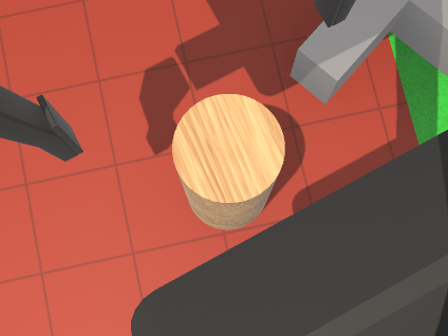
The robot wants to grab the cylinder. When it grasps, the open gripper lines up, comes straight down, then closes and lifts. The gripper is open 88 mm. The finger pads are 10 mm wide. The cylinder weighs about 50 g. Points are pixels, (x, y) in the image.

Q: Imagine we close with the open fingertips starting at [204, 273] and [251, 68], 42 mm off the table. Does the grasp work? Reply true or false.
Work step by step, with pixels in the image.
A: Way in: clear.
The fingers overlap it by 26 mm from their tips.
Width at the pads: 39 mm
Once gripped, the pads press on it head-on.
Weight: about 50 g
Center of mass: [227, 172], 0 mm horizontally from the middle of where it's gripped
The pads can hold that.
Answer: true
